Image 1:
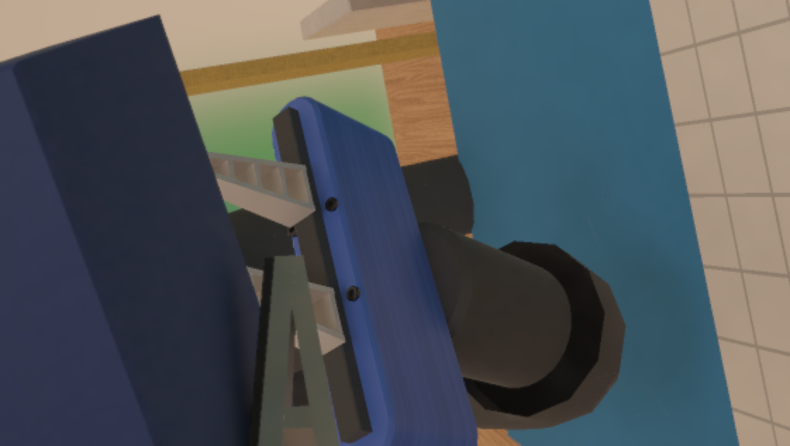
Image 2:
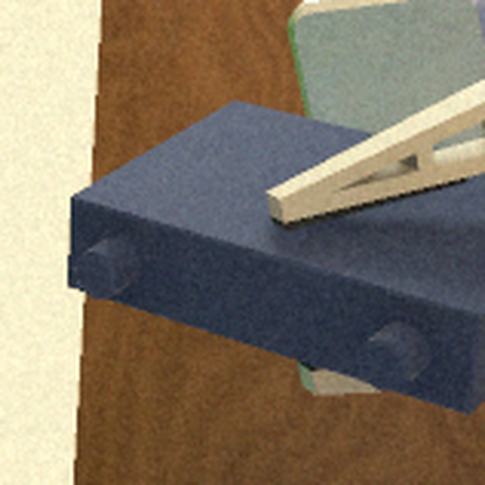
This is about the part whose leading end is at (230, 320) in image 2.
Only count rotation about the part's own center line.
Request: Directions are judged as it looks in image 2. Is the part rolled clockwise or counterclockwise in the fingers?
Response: Clockwise

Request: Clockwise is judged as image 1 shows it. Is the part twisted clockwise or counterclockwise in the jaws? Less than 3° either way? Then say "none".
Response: Counterclockwise

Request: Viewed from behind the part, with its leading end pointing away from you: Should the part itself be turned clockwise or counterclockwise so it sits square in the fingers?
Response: Clockwise

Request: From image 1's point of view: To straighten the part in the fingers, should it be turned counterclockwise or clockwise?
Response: Clockwise
